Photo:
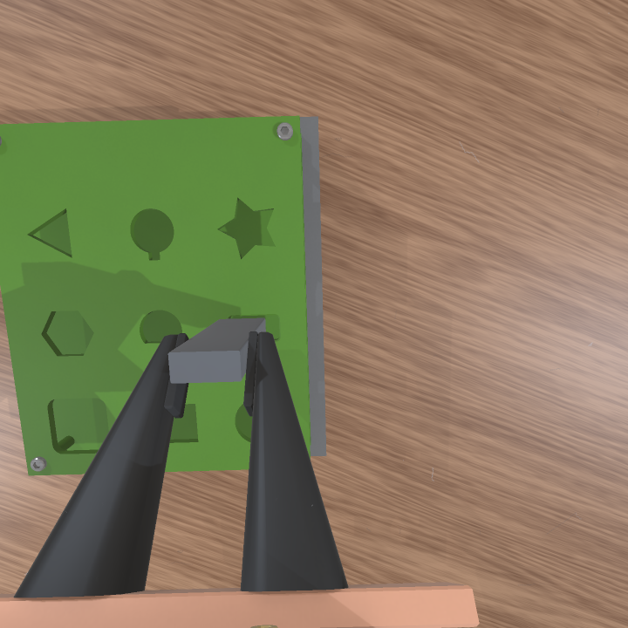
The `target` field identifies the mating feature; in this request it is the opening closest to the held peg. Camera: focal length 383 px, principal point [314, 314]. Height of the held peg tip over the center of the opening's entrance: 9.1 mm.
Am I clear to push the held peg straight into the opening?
No. Move the held peg 2.9 mm right and 1.6 mm down in the image. Then guide it straight in.
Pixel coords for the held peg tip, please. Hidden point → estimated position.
[242, 328]
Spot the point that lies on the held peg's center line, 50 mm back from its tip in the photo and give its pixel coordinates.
[204, 367]
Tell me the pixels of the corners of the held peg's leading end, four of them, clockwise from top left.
[218, 319], [265, 317], [266, 338], [219, 339]
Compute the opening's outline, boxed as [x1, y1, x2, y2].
[228, 315, 279, 341]
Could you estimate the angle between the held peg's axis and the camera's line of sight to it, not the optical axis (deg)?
15°
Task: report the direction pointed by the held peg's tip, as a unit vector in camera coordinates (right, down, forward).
[0.00, -0.15, 0.99]
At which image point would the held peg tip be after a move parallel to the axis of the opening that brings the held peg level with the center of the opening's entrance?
[246, 324]
